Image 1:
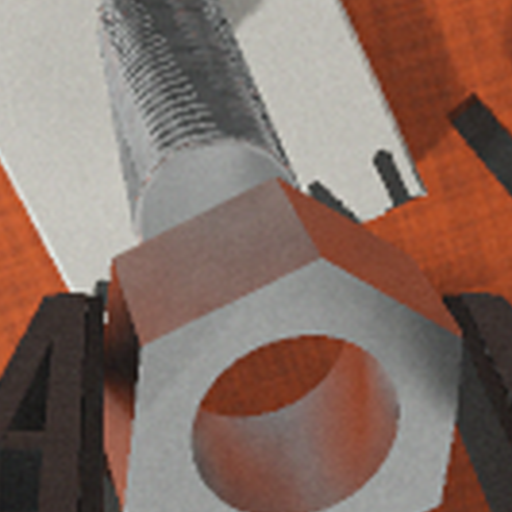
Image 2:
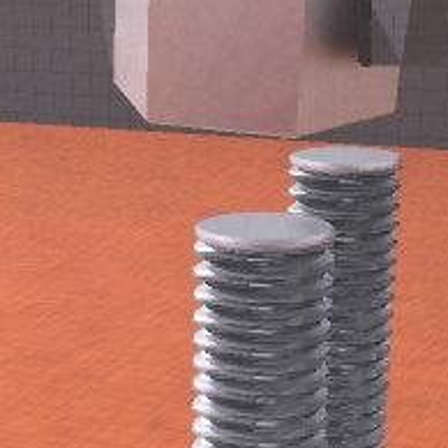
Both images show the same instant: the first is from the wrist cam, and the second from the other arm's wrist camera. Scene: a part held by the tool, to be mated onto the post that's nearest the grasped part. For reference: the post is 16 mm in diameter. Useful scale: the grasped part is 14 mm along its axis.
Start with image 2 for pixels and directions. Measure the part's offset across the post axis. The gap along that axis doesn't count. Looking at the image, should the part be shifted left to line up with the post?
No
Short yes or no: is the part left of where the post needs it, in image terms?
Yes
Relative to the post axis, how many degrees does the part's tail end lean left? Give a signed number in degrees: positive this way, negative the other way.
-1.9
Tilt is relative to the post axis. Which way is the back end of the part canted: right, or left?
It's canted right.
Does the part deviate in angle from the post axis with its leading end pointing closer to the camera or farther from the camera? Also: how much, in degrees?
Farther, 7.2°
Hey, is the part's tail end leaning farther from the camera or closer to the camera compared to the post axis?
Closer
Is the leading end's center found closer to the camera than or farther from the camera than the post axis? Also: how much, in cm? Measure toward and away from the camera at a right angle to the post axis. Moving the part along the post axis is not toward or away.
Closer, 0.41 cm
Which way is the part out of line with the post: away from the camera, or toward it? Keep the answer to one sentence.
It is out of line toward the camera.
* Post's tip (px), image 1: (219, 219)
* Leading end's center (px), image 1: (253, 333)
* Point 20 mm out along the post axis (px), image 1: (251, 322)
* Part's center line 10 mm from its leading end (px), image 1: (284, 401)
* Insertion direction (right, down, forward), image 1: [-0.07, -0.27, 0.96]
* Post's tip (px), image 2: (265, 225)
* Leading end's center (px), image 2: (251, 99)
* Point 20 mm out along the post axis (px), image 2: (270, 30)
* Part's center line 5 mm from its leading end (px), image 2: (254, 48)
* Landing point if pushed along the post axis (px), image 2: (248, 233)
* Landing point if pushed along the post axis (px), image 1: (231, 262)
